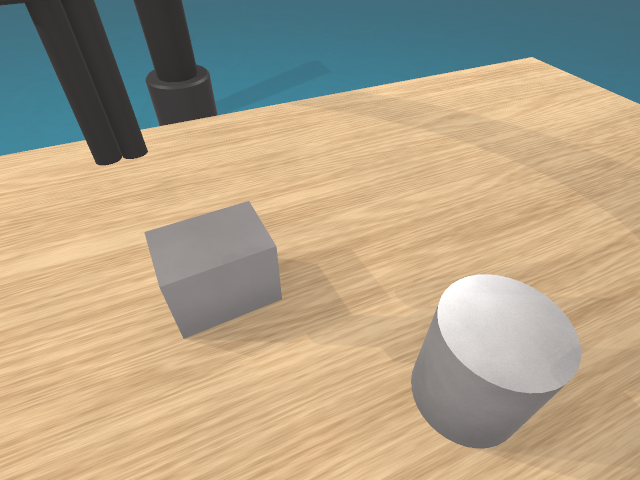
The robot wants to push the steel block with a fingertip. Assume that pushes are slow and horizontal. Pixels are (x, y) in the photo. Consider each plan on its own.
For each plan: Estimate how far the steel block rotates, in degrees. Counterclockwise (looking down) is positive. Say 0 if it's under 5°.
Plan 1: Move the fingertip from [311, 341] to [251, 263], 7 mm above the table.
58
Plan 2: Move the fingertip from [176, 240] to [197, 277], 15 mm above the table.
13
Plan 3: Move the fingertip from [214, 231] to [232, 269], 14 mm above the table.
-11
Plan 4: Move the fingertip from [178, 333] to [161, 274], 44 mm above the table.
-35
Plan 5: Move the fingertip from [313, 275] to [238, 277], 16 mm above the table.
0
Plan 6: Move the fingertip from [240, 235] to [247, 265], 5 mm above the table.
-16
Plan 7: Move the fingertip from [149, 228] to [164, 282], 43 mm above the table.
44
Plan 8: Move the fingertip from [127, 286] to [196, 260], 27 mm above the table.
-22
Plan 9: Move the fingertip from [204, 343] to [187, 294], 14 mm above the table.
-43
